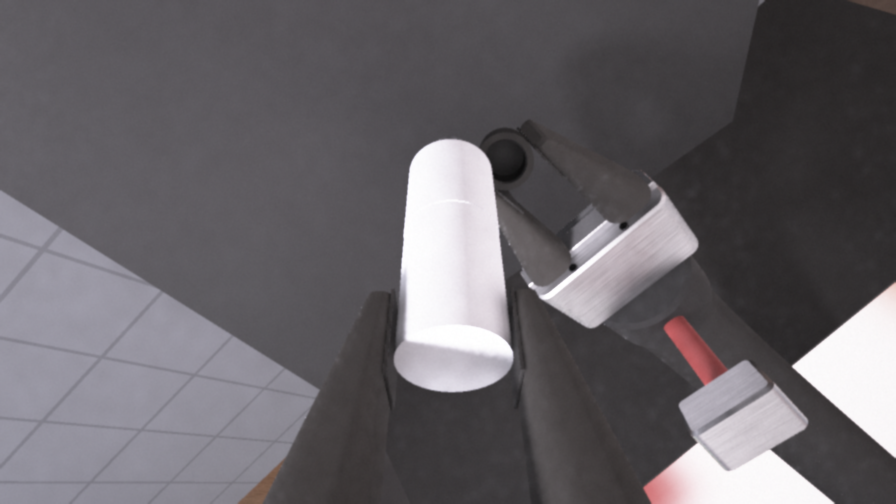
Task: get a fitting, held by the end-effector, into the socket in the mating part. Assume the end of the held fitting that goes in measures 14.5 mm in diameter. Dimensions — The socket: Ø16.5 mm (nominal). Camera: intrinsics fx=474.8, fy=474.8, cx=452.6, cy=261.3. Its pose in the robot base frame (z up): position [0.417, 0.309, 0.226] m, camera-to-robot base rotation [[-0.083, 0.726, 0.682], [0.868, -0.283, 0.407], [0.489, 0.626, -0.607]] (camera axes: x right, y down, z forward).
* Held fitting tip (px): [450, 151]
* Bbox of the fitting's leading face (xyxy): [433, 136, 467, 166]
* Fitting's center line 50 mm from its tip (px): [451, 237]
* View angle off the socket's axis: 8°
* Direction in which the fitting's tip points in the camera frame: [-0.01, -0.71, 0.70]
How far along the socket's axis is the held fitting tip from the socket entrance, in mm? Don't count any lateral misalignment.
Unclear when looking along the axis: roughly 0 to 21 mm. A side view would help.
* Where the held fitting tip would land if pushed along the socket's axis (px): [451, 150]
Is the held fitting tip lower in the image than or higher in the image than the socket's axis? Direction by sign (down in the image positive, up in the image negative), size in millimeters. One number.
-4
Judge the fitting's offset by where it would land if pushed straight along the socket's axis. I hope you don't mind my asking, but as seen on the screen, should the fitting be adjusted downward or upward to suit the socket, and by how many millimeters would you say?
Downward, 4 mm
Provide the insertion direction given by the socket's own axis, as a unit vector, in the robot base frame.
[0.38, 0.55, -0.74]
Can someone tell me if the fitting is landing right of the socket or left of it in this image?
It's landing left of it.
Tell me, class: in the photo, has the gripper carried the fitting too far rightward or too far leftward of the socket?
It has carried it too far leftward.
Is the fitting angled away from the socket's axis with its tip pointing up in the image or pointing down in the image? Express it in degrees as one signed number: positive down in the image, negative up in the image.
-25
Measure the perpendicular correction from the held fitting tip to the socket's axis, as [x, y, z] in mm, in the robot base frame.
[1.6, 17.3, 13.7]
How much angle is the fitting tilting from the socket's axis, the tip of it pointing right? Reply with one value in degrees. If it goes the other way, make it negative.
-5
